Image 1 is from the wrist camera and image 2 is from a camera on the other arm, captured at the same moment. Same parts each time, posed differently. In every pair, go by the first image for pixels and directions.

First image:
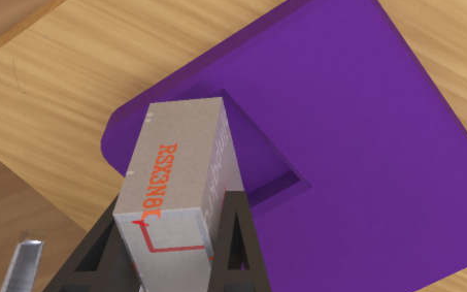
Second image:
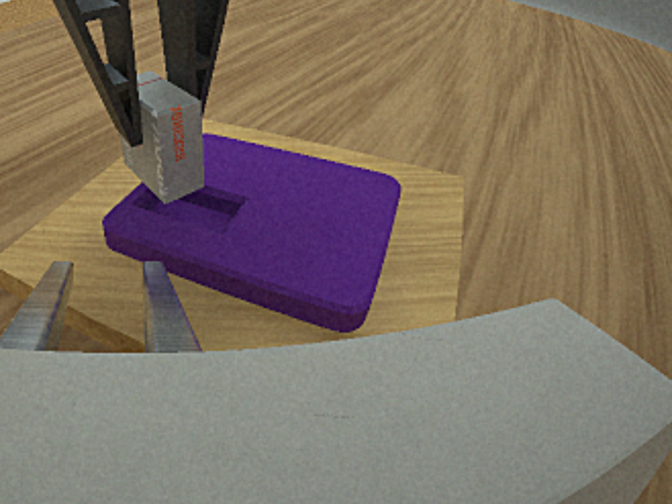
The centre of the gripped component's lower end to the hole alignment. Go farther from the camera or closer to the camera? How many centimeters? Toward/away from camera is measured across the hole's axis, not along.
farther, 0.76 cm
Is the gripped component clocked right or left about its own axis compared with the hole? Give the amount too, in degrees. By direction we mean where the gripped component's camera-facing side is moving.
right, 28 degrees
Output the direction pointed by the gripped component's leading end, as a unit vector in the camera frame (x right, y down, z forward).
[-0.01, -0.58, 0.81]

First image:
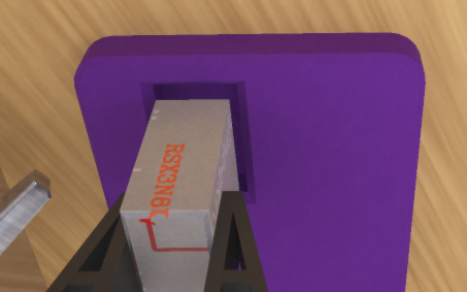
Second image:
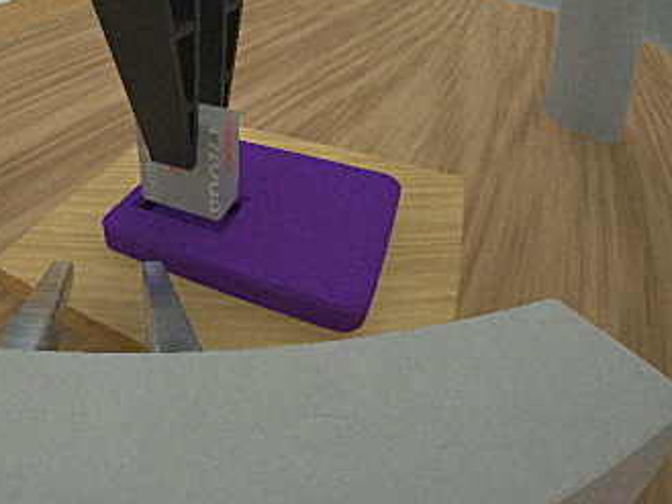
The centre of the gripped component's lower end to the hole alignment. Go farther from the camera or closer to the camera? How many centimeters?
0.00 cm
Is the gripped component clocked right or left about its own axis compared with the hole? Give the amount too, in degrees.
0 degrees
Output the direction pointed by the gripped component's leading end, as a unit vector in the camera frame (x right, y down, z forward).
[-0.01, -0.58, 0.81]

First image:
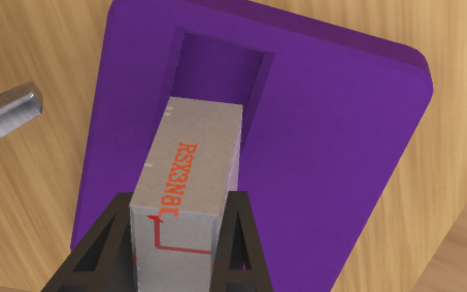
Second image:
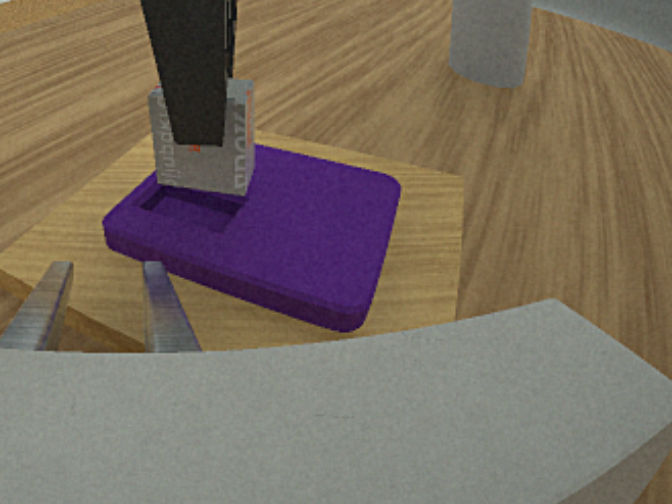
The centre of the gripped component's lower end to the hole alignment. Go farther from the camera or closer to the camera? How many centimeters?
closer, 0.53 cm
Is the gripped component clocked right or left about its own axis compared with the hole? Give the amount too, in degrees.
left, 11 degrees
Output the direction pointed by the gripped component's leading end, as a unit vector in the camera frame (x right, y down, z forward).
[0.03, -0.57, 0.82]

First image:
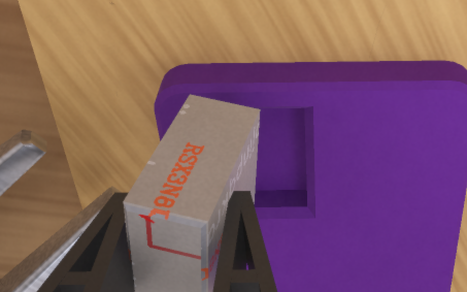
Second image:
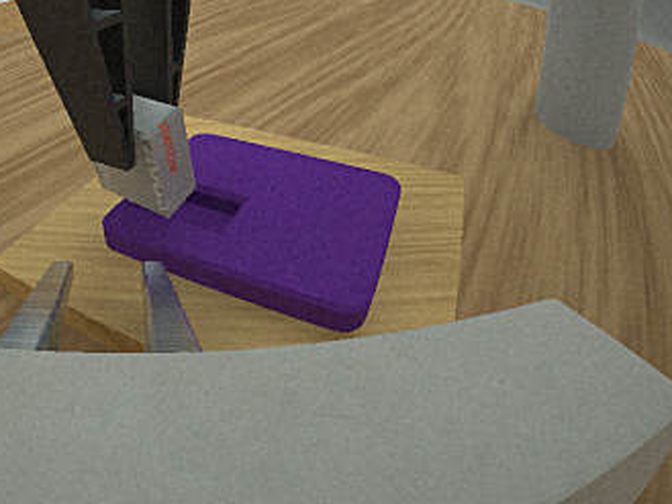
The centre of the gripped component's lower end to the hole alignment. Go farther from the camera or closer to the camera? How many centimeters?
farther, 0.92 cm
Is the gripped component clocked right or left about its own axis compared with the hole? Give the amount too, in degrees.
right, 7 degrees
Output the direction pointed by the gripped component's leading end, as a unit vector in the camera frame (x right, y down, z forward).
[0.20, -0.58, 0.79]

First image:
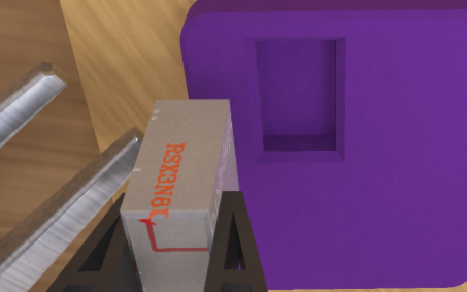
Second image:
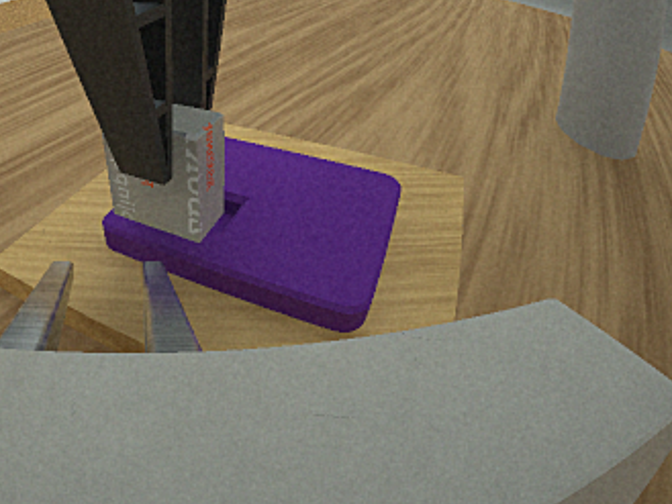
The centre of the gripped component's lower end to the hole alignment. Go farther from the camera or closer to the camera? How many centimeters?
closer, 0.79 cm
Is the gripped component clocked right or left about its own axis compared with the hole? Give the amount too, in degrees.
0 degrees
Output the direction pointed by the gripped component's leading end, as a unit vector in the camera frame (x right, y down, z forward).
[-0.01, -0.58, 0.81]
